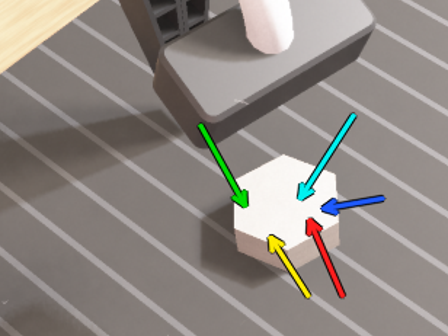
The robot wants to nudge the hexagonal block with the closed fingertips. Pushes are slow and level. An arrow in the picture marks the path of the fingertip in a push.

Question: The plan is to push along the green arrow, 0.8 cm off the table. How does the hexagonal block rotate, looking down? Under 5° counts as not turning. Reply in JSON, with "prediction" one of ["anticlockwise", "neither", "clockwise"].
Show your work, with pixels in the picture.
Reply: The push goes from (200, 125) to (244, 205).
In the picture, it goes mostly down.
The center of mass is at (286, 212).
The push's line passes left of the center of mass.
Pushing down, left of the center of mass, turns it counterclockwise.
Answer: {"prediction": "anticlockwise"}
